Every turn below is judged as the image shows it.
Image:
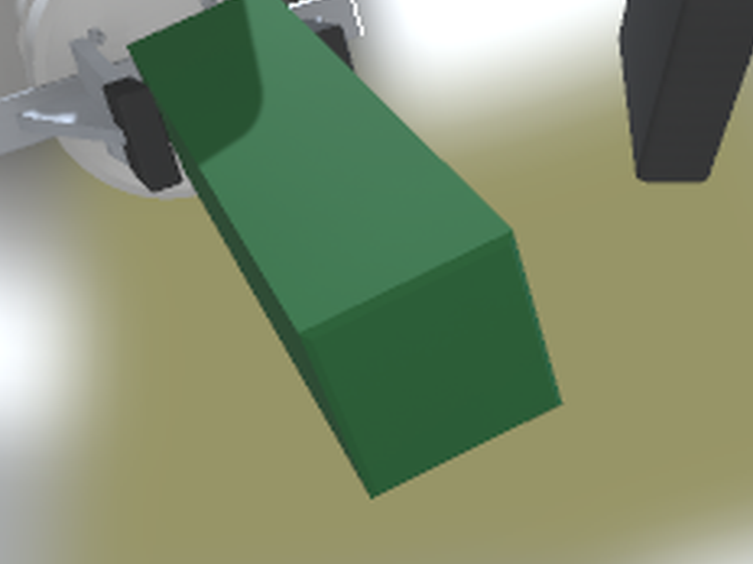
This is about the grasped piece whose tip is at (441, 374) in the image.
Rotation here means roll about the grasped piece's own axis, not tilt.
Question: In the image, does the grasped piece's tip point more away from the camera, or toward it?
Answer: Toward

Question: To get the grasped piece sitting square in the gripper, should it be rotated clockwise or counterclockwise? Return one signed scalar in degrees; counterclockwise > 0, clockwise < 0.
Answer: -7
